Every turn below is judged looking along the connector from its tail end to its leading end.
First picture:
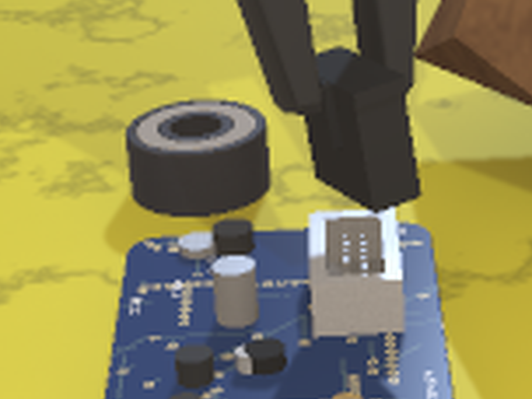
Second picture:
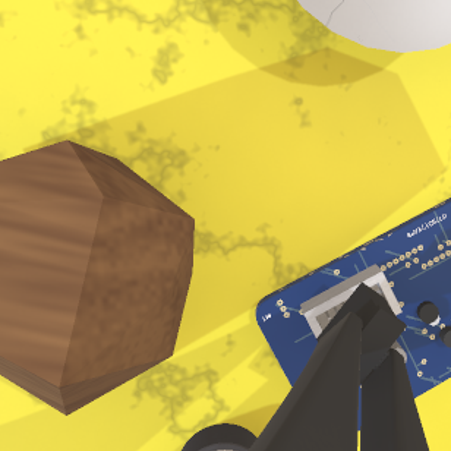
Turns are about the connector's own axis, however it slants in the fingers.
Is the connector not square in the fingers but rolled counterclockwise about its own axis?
Yes
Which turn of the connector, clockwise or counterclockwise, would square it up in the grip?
Clockwise
